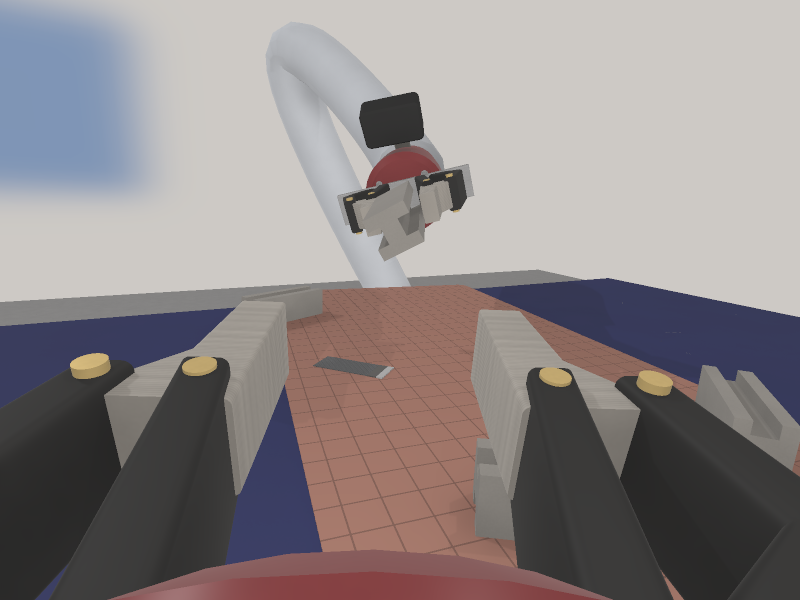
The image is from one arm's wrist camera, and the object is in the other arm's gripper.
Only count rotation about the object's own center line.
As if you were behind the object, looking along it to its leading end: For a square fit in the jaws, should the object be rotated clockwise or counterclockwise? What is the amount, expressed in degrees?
14 degrees counterclockwise
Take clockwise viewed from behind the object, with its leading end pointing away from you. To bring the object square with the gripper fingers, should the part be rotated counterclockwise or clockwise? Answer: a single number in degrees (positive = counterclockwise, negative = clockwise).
+14
